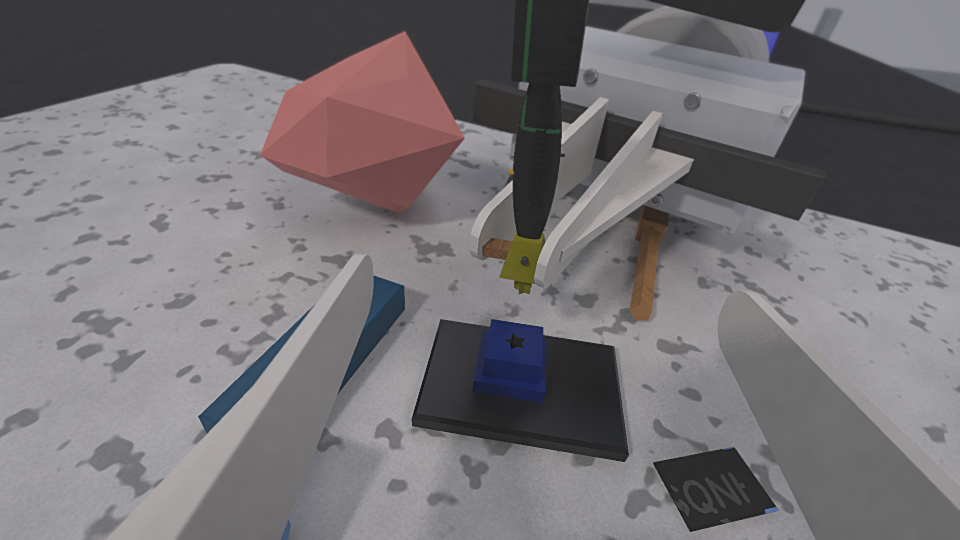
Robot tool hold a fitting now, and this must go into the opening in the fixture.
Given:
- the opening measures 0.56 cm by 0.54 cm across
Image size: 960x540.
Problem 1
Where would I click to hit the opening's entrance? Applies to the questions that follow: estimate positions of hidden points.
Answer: (515, 341)
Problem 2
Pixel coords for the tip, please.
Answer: (523, 289)
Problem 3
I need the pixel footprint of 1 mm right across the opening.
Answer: 4.0
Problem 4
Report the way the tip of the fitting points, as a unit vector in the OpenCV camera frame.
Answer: [-0.02, 0.77, 0.64]
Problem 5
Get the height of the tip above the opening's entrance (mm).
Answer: 12
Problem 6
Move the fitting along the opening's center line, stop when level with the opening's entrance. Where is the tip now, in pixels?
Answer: (516, 323)
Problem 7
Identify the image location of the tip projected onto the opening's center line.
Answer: (522, 307)
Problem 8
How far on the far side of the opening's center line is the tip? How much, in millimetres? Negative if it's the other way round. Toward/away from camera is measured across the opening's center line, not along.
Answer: +7
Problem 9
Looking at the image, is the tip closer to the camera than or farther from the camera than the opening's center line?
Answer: farther
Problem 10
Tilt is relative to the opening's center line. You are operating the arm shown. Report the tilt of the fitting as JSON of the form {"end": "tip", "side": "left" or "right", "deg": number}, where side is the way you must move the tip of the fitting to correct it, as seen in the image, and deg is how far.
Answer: {"end": "tip", "side": "left", "deg": 3.5}
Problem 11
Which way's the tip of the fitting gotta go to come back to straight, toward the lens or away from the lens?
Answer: Toward
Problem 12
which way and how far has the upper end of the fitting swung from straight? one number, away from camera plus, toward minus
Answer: -2.0°
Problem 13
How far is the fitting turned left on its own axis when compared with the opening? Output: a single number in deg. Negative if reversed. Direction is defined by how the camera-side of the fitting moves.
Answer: +6.4
